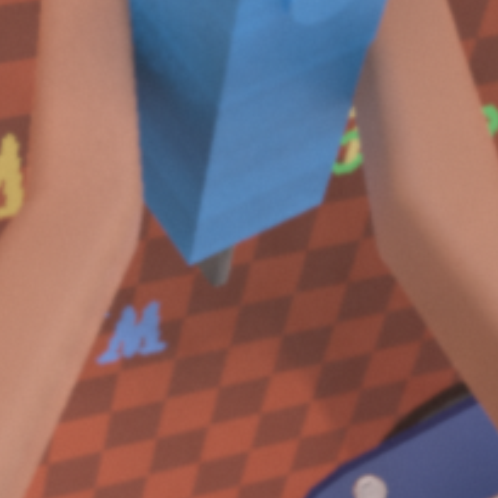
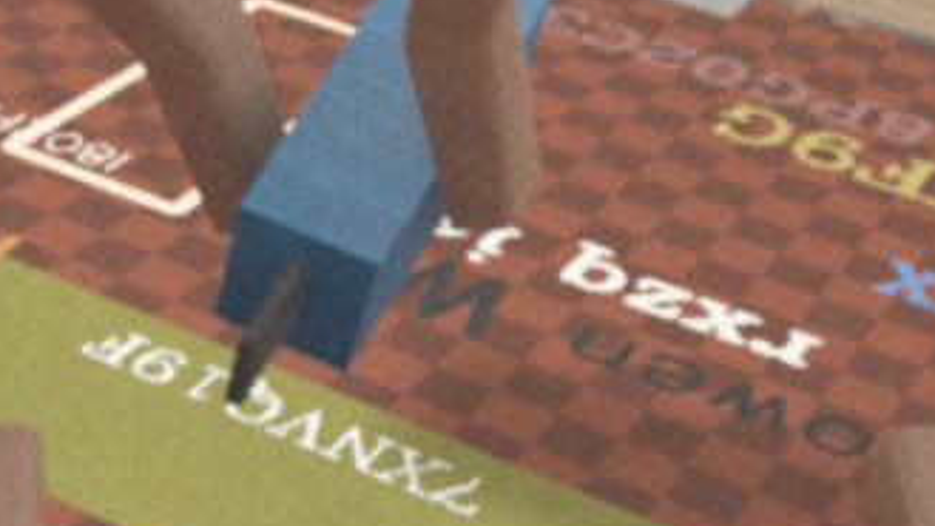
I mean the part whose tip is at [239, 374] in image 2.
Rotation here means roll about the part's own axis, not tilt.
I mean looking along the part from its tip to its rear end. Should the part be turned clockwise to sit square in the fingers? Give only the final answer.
No
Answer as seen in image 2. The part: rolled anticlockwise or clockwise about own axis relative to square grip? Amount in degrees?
Clockwise, 28.2°
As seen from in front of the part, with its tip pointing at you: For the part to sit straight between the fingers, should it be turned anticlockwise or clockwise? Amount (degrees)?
Anticlockwise, 28.2°
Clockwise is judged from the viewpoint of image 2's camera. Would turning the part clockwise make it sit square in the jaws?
No
